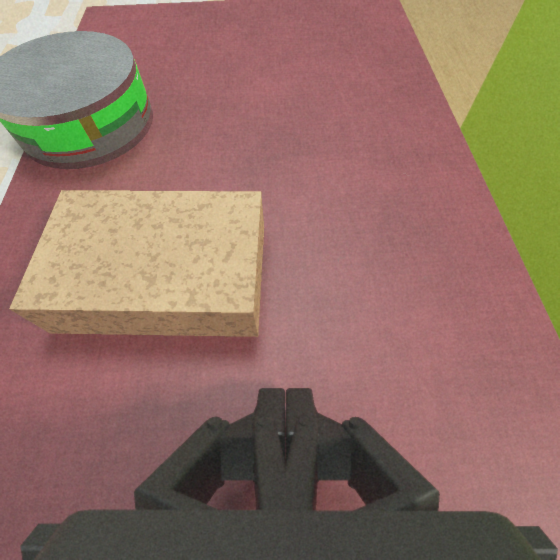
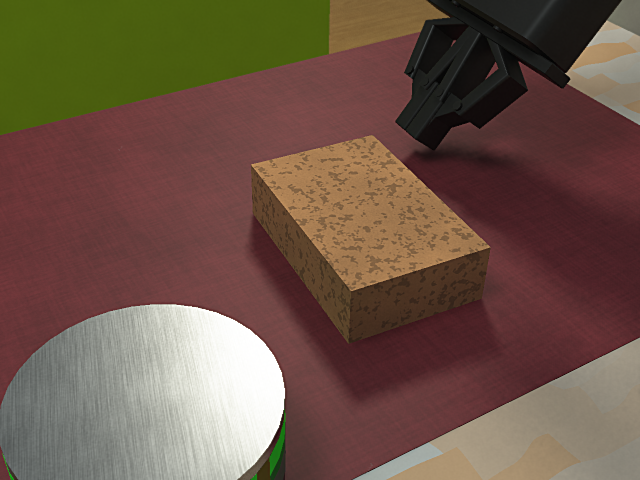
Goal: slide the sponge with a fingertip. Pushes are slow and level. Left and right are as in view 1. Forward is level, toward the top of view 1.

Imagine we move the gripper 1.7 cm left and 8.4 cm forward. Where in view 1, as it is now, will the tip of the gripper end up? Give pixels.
(249, 229)

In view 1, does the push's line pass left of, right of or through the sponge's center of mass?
Right of it

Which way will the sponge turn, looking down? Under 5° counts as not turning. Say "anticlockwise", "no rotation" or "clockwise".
anticlockwise

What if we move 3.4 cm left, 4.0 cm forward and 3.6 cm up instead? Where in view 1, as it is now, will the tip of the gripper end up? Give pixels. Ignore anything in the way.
(184, 267)

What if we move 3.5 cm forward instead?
(284, 321)

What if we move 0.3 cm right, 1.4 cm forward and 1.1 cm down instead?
(291, 377)

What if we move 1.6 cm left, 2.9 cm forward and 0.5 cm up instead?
(244, 330)
